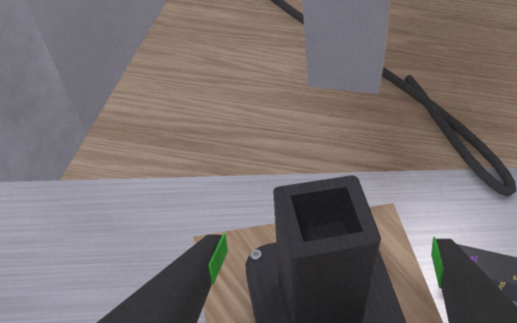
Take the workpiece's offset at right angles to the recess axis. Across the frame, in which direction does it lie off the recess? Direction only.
right

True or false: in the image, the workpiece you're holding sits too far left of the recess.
False

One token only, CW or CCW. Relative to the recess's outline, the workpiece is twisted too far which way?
CW

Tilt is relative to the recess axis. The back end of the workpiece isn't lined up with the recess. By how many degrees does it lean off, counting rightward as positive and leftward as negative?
-3°

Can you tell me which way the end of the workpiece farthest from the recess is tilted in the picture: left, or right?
Left

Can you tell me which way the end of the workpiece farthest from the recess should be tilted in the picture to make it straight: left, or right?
Right

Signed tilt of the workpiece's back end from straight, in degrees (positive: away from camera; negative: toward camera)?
-5°

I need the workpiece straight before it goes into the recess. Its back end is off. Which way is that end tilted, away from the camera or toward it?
Toward the camera.

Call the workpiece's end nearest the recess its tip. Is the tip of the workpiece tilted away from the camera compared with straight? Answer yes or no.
yes

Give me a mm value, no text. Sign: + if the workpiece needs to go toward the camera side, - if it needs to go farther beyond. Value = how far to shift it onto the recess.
7.8
